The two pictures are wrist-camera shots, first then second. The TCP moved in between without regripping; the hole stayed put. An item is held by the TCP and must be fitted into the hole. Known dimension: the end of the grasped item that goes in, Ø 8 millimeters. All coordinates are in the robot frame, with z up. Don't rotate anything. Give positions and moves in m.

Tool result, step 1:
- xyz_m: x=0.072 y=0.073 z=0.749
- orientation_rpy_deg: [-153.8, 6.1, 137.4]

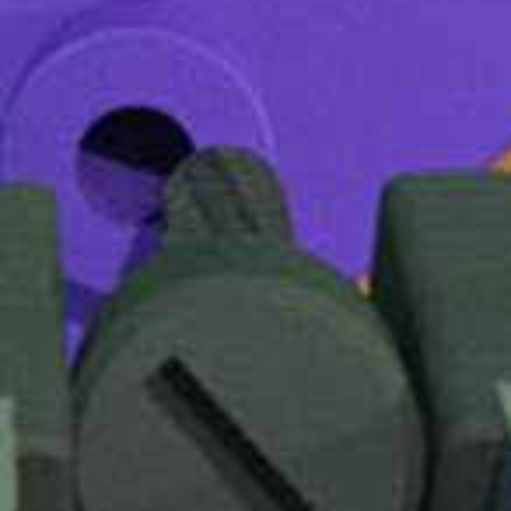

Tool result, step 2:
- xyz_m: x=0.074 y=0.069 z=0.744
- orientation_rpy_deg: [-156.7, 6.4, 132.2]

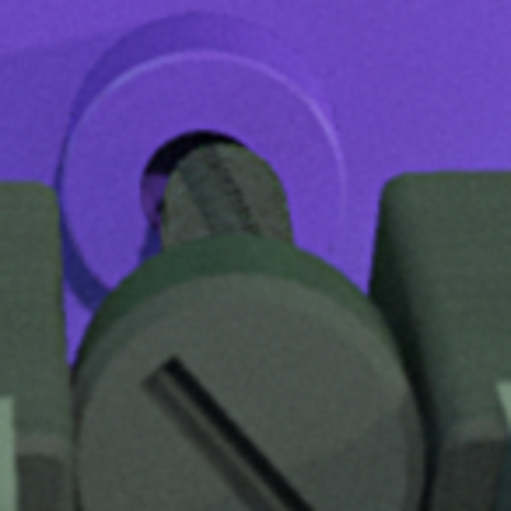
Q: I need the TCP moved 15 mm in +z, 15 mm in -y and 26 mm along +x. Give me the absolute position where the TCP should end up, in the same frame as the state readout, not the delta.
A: x=0.100 y=0.054 z=0.759
